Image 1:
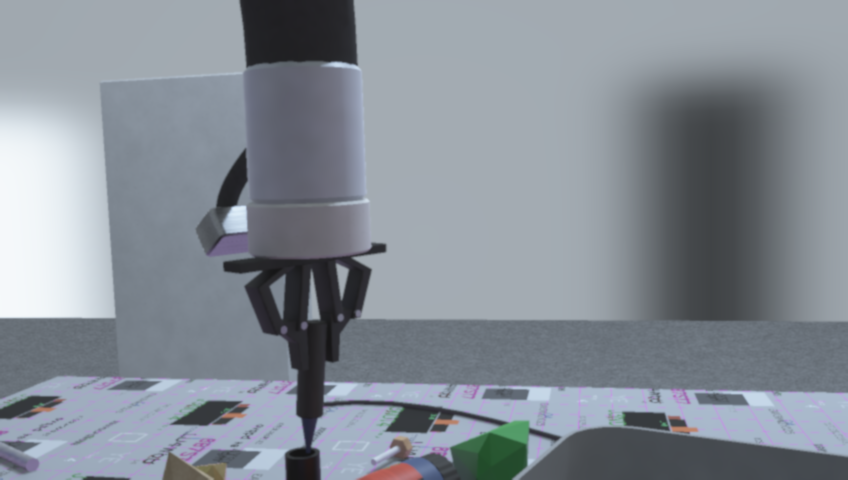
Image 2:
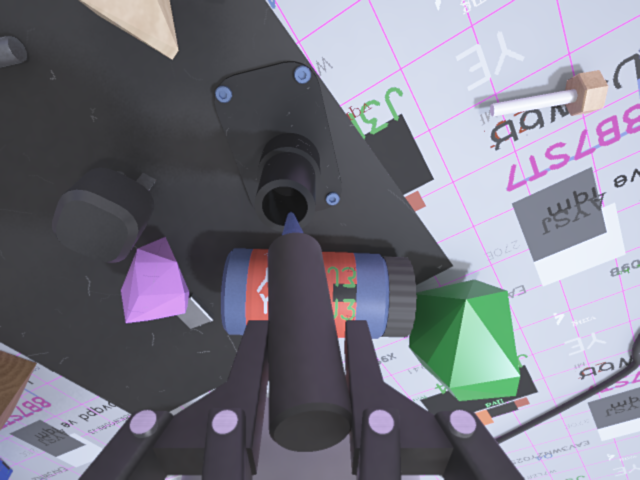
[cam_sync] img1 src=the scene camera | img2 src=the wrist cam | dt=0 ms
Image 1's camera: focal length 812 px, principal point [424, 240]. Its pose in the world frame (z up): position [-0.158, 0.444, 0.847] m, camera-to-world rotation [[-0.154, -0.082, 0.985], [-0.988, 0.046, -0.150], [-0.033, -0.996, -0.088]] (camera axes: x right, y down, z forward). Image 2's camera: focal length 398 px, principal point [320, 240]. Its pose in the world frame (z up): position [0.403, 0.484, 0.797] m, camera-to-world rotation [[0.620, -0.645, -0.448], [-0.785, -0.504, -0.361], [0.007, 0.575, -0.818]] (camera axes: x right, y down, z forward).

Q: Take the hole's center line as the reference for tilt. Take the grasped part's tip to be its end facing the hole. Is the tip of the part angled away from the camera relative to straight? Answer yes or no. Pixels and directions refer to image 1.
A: no

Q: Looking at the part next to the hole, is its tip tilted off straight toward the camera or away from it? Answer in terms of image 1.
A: Its tip is tilted off toward the camera.

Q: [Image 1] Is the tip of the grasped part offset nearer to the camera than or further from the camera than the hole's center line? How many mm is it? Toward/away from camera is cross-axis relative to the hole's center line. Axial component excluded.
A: 1.4 mm nearer

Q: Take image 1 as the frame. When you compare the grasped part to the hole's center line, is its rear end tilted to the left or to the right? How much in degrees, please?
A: 5° right

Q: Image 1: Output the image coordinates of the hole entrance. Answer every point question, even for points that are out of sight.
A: [302, 452]

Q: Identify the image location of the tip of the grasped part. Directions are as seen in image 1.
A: [308, 452]

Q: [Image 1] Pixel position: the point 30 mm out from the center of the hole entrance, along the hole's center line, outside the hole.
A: [300, 405]

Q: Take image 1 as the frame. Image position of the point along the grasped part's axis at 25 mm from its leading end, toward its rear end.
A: [309, 412]

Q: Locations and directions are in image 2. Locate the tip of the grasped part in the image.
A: [290, 215]

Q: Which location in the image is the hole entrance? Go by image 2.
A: [284, 206]

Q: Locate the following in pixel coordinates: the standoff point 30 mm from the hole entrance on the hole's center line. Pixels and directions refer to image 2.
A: [278, 258]

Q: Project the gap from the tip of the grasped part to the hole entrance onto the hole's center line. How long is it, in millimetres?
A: 0.3 mm

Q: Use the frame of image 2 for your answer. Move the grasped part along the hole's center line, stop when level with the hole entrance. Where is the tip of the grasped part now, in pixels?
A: [290, 214]

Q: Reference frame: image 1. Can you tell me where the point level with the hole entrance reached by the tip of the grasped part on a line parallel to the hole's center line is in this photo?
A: [308, 453]

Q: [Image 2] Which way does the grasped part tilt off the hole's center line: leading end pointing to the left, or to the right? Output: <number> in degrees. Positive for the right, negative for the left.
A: -6

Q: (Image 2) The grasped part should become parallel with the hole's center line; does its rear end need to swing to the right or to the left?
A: left
